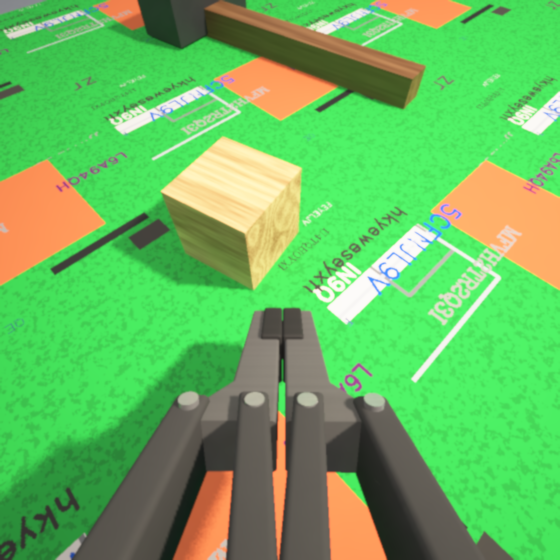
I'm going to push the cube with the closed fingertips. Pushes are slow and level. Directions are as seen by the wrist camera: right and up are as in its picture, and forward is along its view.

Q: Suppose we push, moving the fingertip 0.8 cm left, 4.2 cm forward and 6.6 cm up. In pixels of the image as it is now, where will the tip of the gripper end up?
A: [265, 185]

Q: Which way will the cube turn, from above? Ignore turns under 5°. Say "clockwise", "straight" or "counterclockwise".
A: counterclockwise

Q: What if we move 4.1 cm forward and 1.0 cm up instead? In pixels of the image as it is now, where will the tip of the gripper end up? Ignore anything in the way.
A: [282, 297]

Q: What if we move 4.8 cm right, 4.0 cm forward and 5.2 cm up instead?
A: [379, 212]

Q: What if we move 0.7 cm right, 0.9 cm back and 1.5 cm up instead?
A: [303, 289]

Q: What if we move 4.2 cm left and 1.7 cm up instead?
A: [171, 283]
